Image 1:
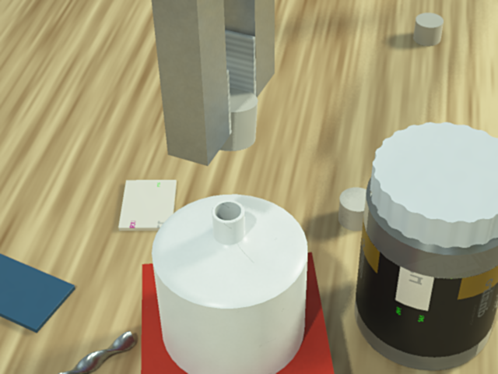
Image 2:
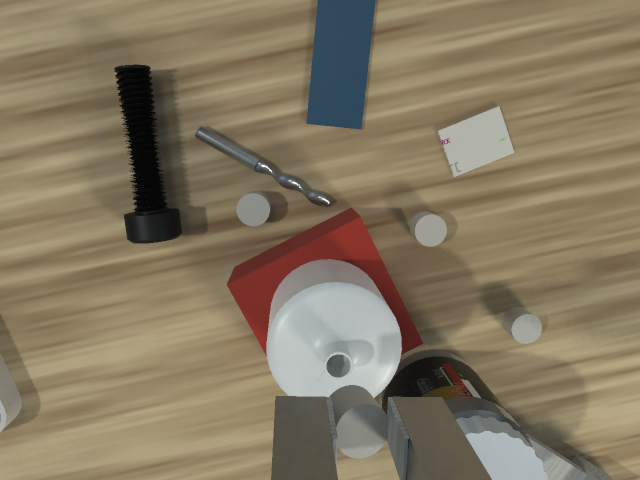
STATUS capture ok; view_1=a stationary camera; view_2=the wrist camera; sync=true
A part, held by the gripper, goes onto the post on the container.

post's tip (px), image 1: [227, 211]
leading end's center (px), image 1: [228, 138]
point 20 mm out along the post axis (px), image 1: [225, 162]
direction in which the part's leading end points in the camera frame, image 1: [-0.05, 0.85, 0.53]
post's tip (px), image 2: [338, 365]
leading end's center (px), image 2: [348, 410]
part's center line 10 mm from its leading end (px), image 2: [359, 426]
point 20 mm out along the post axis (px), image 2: [344, 392]
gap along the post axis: 29 mm
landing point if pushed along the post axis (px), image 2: [339, 368]
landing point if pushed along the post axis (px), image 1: [231, 211]
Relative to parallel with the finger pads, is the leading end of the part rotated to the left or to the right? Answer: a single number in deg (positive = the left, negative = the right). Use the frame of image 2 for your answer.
11.3
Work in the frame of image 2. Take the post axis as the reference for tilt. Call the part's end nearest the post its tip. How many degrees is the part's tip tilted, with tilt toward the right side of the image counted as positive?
-11.2°
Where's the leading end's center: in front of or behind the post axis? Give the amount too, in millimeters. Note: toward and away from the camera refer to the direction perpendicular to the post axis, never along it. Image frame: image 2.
1 mm behind
